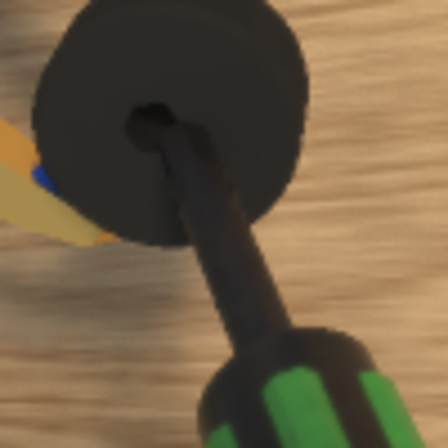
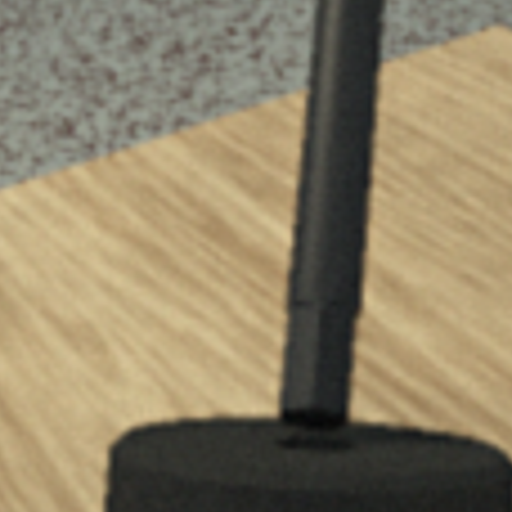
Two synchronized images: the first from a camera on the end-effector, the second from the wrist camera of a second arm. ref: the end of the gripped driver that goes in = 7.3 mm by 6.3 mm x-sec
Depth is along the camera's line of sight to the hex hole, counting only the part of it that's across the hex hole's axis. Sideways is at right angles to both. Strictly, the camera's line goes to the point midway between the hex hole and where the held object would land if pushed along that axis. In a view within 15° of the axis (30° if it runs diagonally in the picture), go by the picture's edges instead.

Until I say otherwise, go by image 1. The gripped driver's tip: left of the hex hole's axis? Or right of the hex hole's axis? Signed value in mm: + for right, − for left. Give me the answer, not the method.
4.2

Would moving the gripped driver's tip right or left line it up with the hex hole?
Left

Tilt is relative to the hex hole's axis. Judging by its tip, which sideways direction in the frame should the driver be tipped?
Right

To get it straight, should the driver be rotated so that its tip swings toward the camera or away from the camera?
Away from the camera
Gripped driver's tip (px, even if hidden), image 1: (182, 140)
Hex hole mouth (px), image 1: (152, 128)
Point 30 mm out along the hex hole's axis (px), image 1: (113, 233)
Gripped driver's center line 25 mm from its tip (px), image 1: (227, 252)
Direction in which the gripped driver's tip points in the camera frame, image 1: [-0.37, -0.49, 0.79]
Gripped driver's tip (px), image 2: (313, 422)
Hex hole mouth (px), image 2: (316, 444)
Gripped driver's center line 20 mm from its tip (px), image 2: (332, 211)
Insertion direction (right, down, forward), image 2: [-0.05, 0.98, -0.20]
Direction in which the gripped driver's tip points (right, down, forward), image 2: [-0.07, 0.83, -0.55]
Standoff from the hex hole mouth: 1.3 mm
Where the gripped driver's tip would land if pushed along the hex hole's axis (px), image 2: (312, 437)
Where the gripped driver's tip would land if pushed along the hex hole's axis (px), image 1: (183, 136)

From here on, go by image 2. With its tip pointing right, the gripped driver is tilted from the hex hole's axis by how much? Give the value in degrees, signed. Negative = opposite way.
-1.9
